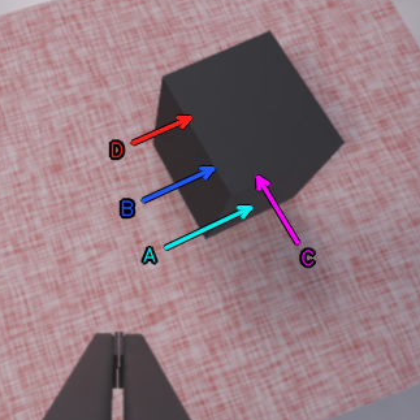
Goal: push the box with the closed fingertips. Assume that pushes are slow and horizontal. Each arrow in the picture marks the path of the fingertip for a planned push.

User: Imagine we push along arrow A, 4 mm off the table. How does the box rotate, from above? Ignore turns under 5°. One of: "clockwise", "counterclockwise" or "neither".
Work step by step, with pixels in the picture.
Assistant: The push goes from [166, 247] to [250, 207].
In the picture, it goes mostly right.
The center of mass is at [235, 143]. Projected to the push's height, it's at [223, 168].
The push's line passes below the center of mass.
Pushing right, below the center of mass, turns it counterclockwise.
Answer: counterclockwise
